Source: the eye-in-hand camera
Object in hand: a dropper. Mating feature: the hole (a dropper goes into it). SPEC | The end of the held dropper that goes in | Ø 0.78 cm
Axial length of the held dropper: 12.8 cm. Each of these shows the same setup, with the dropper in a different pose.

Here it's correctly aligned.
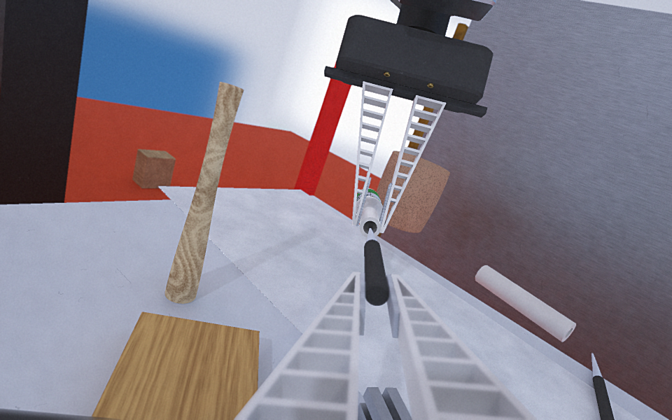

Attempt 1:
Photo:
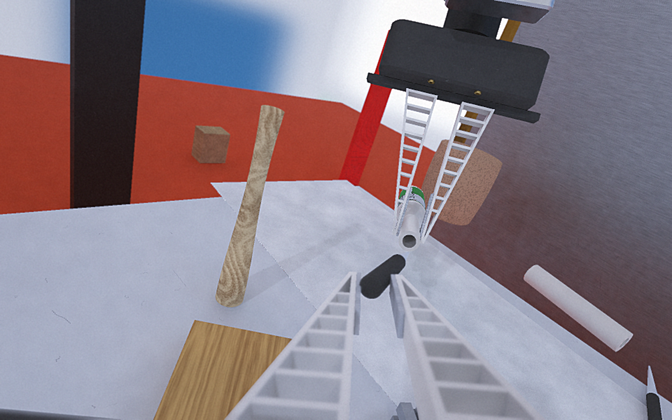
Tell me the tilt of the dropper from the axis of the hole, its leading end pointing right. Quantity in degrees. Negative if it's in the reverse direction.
5.7

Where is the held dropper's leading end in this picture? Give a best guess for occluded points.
[407, 252]

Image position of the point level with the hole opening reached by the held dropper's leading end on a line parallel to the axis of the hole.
[408, 247]

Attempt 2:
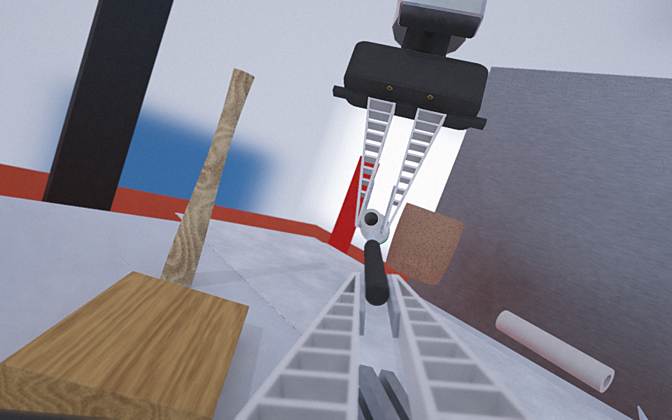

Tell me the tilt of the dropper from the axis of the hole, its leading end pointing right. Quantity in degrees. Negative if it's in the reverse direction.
-3.4

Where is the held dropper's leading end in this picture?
[370, 229]

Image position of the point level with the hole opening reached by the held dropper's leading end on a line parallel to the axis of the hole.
[370, 229]

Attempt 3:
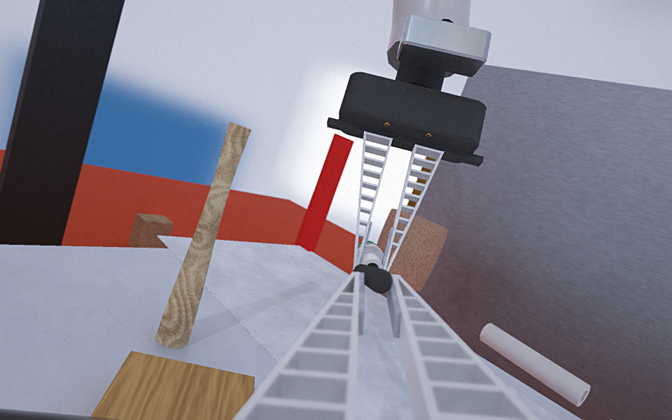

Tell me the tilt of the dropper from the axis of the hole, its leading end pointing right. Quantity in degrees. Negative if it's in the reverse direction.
-5.3

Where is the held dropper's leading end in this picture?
[353, 268]

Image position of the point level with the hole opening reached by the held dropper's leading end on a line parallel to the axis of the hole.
[353, 268]

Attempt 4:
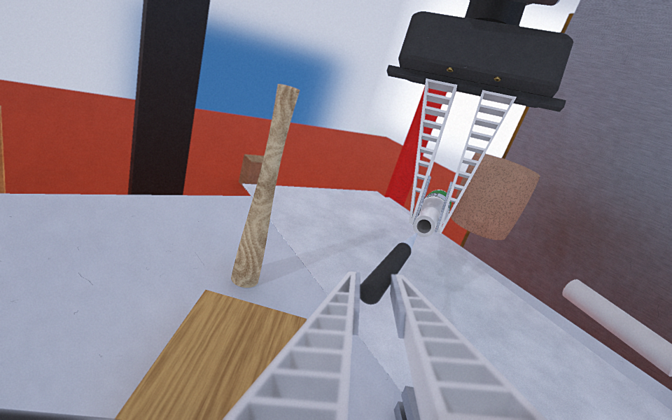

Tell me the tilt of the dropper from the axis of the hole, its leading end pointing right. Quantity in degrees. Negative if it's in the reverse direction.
1.3

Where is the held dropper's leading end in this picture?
[416, 233]

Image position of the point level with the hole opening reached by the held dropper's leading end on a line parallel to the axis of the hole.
[417, 231]

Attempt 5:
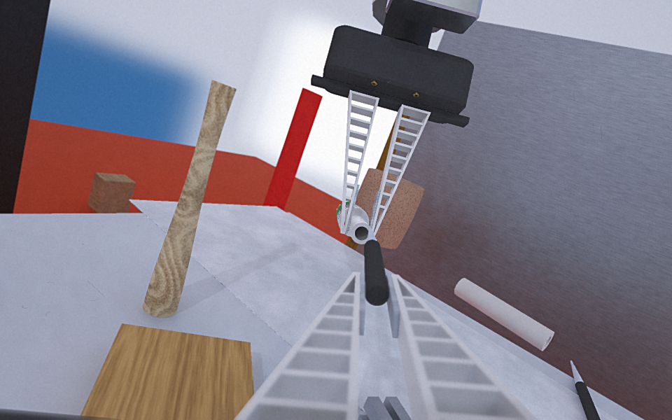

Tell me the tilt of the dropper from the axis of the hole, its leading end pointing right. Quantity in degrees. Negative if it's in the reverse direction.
5.3

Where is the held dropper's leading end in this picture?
[370, 229]

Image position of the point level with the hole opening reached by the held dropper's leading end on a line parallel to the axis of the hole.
[370, 229]

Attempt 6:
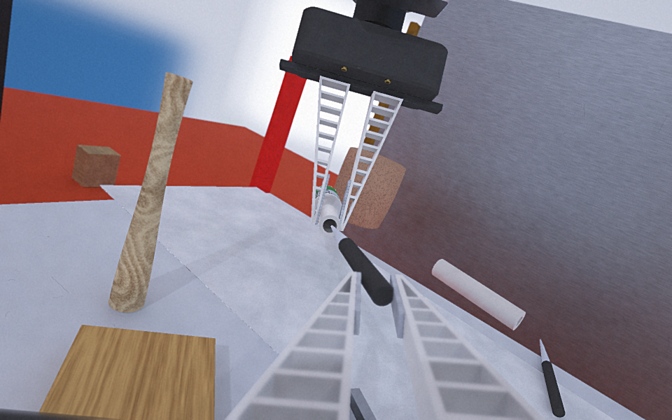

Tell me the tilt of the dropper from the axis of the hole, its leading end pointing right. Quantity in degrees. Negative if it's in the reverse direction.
-6.6

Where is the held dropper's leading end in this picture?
[331, 226]

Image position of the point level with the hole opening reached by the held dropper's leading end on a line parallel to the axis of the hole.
[331, 226]

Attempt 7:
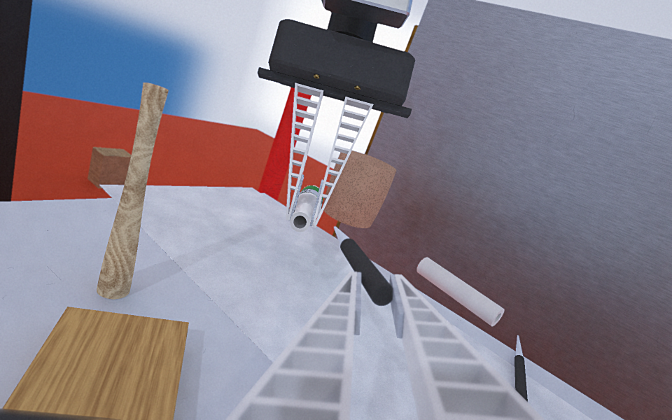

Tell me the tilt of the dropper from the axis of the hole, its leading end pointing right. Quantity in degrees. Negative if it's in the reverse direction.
-7.5

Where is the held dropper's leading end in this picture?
[334, 227]

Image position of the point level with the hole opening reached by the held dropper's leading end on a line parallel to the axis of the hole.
[334, 221]
